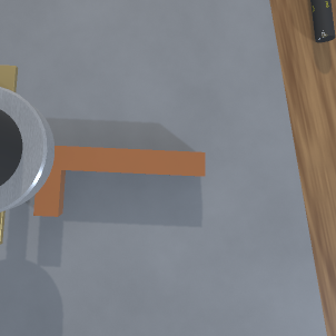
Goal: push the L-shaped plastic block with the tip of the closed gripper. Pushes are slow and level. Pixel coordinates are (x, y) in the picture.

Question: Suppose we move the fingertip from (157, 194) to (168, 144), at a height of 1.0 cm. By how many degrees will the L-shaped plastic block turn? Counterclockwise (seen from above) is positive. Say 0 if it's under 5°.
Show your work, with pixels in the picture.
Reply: In the picture, it goes mostly up.
The center of mass is at (106, 167).
The push's line passes right of the center of mass.
Pushing up, right of the center of mass, turns it counterclockwise.
Answer: 25
